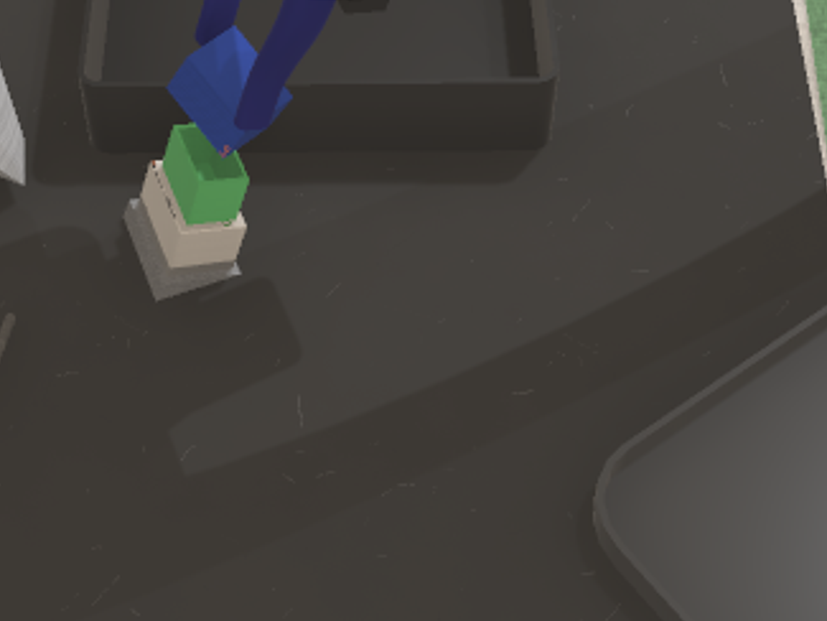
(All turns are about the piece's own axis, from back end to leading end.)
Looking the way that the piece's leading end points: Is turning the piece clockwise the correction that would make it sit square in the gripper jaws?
yes
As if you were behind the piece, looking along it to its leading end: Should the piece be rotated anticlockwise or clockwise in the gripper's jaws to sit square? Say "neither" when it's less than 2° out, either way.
clockwise
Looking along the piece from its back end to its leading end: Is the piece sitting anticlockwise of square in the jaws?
yes
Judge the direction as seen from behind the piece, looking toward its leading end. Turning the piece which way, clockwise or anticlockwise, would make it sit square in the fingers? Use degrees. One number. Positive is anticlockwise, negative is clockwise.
-26.9
